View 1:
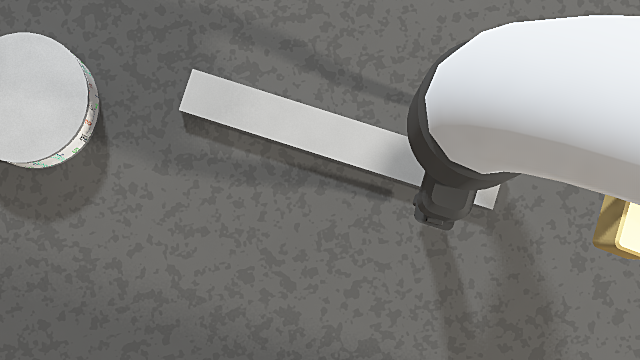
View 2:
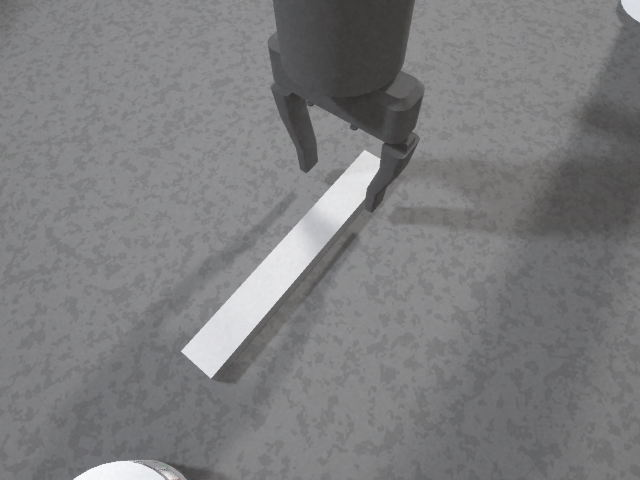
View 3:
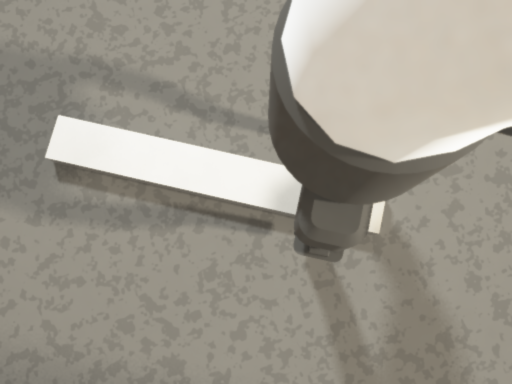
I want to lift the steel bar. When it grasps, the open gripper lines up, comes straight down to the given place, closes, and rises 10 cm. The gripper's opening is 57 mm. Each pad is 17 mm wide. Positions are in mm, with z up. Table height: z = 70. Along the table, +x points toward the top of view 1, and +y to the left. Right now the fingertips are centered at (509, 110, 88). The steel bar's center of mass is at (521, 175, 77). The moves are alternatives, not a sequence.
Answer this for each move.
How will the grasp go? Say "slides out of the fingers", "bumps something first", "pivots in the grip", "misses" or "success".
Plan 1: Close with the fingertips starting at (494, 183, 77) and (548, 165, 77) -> success
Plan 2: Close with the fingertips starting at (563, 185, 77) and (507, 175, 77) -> bumps something first
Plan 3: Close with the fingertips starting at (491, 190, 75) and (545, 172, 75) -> success
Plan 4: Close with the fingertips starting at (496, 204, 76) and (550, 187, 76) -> success
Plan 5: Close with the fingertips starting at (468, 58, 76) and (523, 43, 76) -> misses
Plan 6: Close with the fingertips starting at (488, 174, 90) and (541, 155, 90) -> misses
